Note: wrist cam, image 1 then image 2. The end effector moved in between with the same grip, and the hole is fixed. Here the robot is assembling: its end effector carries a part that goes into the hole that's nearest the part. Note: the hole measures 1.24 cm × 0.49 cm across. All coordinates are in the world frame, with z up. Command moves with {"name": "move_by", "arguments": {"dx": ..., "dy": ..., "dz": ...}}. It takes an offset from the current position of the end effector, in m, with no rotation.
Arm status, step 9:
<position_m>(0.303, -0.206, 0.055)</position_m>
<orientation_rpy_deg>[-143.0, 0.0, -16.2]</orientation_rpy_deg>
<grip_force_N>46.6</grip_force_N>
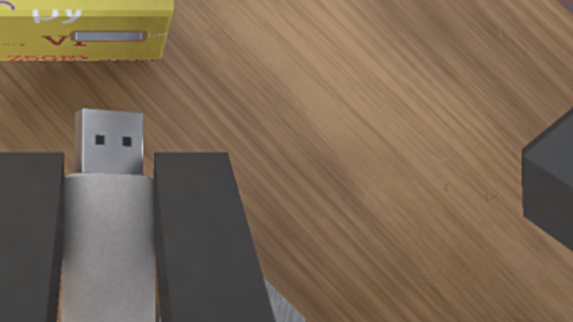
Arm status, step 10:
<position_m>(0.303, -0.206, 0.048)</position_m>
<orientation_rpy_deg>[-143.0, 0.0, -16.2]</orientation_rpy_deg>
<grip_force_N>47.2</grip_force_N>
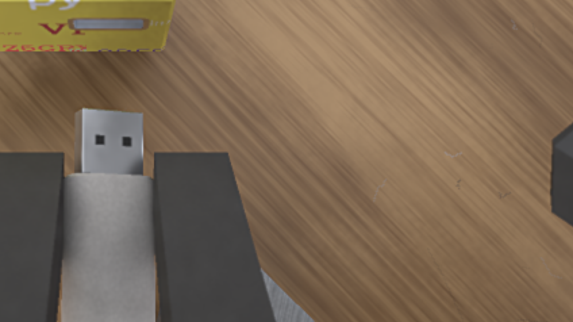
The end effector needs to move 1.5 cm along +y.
{"name": "move_by", "arguments": {"dx": 0.000, "dy": 0.015, "dz": 0.000}}
